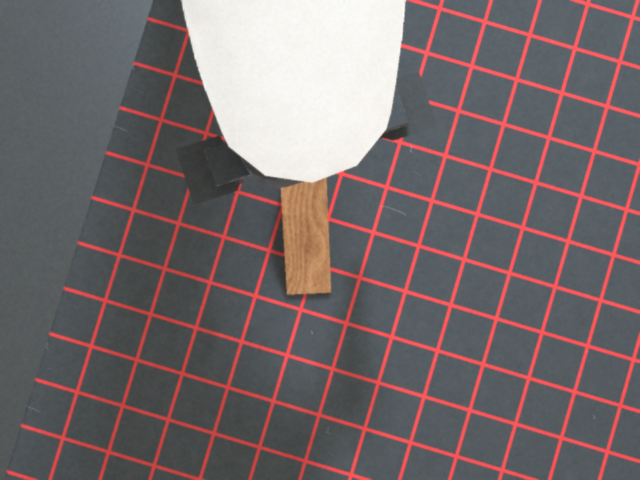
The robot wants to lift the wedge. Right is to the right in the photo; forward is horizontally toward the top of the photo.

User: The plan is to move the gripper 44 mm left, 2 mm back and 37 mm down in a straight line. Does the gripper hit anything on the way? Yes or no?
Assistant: No
